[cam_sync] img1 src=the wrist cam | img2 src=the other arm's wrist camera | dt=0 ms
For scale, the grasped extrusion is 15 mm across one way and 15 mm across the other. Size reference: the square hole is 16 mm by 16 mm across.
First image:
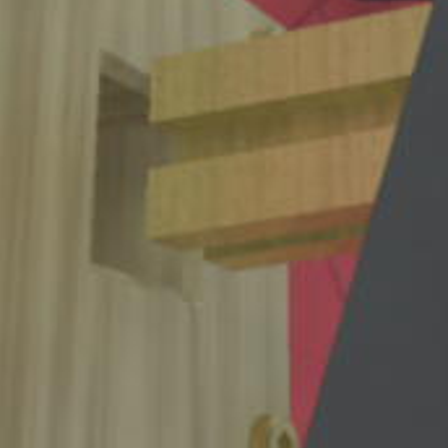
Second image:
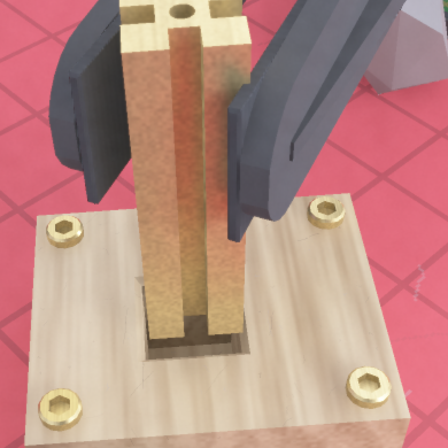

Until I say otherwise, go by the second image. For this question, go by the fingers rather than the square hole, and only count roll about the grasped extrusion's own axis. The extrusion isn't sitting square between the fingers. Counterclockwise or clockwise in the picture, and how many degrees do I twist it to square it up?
Clockwise, 27°
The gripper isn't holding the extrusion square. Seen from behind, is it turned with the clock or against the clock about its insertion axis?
It's turned against the clock.
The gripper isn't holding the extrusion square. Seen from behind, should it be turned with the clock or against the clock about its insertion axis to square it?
It should be turned with the clock.
